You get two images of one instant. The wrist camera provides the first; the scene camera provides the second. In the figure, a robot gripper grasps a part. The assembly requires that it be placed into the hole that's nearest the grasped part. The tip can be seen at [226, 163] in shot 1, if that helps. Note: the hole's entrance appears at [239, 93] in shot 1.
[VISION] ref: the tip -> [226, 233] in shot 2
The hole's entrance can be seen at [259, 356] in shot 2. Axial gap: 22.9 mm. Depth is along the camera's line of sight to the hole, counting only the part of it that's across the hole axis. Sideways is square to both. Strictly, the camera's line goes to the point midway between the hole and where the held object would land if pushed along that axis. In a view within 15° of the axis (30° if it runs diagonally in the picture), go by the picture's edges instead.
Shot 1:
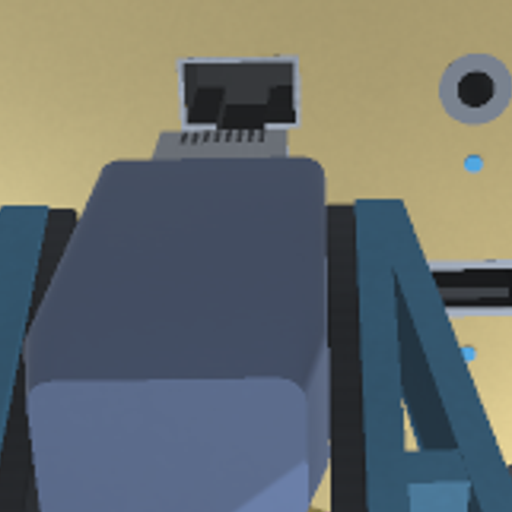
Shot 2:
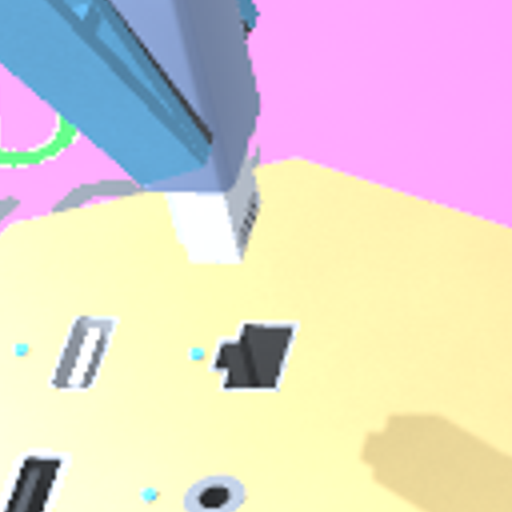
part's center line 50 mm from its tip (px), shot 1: [172, 442]
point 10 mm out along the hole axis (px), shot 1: [234, 121]
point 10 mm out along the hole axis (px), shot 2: [245, 303]
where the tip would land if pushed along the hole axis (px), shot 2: [258, 356]
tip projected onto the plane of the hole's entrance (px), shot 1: [239, 94]
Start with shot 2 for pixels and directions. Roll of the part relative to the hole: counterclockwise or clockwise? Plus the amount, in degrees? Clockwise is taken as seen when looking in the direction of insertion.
0 degrees
